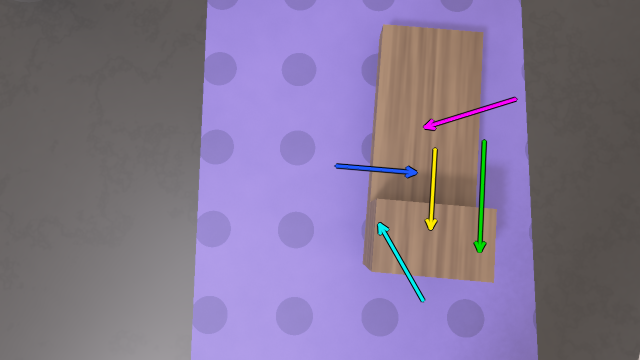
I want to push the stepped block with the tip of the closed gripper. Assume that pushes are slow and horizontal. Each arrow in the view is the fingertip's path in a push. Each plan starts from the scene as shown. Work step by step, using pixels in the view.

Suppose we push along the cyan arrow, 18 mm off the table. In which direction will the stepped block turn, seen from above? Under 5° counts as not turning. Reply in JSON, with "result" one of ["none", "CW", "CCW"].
Center of mass: [424, 173]
Path: [422, 300] to [379, 224]
Looking along the push, its line passes 37 mm left of the center of mass.
Pushing on the left turns it clockwise.
Answer: {"result": "CW"}

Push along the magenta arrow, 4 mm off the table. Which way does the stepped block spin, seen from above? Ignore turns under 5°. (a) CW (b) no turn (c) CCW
Center of mass: [424, 173]
Path: [515, 99] to [425, 127]
Looking along the push, its line passes 27 mm right of the center of mass.
Pushing on the right turns it counterclockwise.
Answer: c
